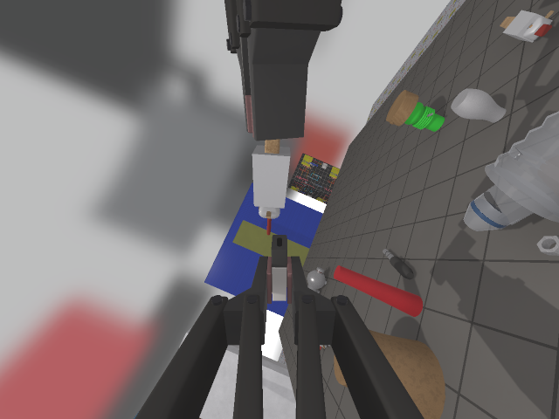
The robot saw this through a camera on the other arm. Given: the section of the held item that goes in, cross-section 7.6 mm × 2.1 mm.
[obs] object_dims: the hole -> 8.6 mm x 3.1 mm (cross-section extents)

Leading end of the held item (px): [268, 231]
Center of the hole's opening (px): [279, 241]
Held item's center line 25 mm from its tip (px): [270, 193]
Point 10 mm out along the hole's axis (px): [279, 226]
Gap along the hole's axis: 0.002 m
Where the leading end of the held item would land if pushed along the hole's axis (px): [268, 234]
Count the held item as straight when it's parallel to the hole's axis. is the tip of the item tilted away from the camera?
yes
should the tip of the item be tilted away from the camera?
no
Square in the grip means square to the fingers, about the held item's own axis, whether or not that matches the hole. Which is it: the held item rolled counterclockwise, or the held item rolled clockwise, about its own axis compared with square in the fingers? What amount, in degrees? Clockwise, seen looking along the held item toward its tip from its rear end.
Unclear from this view: somewhere between 23 deg clockwise and 7 deg counterclockwise. A closer look or another angle would help.
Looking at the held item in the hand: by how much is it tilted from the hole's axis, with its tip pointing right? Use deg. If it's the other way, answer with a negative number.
-3
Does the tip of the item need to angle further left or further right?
Further right
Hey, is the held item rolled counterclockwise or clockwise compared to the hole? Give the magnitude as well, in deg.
Unclear from this view: somewhere between 25 deg clockwise and 5 deg counterclockwise. I'd look again from closer, or from another side.
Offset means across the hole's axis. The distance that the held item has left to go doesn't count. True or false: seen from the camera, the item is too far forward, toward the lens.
False
